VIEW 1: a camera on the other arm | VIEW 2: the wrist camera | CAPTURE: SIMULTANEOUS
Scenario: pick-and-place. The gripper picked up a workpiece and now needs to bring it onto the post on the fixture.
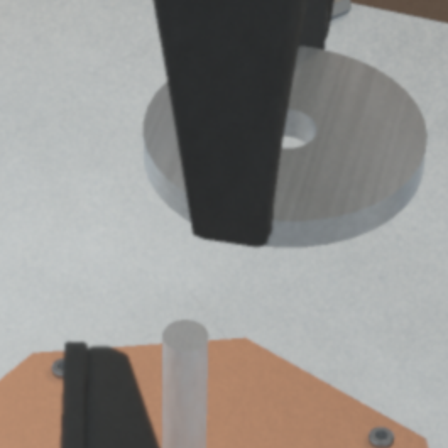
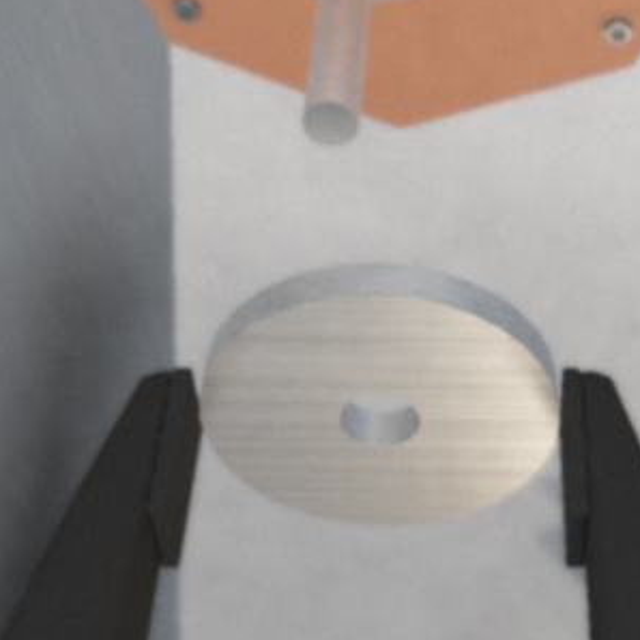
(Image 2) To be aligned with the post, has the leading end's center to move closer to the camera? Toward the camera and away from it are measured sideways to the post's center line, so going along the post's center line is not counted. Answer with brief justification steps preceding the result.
Image 2: leading end at [382, 386], post at [330, 124]
Image 1: leading end at [283, 156], post at [185, 335]
Let g be the gap along the axis, d the offset away from image 2's camera, and s the offset to the right in image 2
s ≈ 8.2 mm
In image 2 it looks 27.2 mm out along the axis: 0.63 g + 0.77 d - 0.03 s = 27.2
In image 1 it looks 24.4 mm out along the axis: 0.71 g - 0.23 d + 0.66 s = 24.4
Solving: g = 30.3 mm, d = 10.9 mm
=> yes
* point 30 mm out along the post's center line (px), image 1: [187, 175]
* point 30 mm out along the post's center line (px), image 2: [309, 310]
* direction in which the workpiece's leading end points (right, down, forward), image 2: [0.00, -0.71, 0.70]
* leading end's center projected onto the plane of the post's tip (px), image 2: [393, 199]
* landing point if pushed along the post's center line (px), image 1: [274, 316]
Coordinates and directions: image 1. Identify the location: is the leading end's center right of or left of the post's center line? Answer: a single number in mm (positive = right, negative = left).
12.8
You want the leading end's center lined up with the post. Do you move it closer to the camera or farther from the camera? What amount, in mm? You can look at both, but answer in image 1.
closer, 4.6 mm
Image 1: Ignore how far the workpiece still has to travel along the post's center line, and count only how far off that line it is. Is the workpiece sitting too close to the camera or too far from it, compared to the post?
Too far
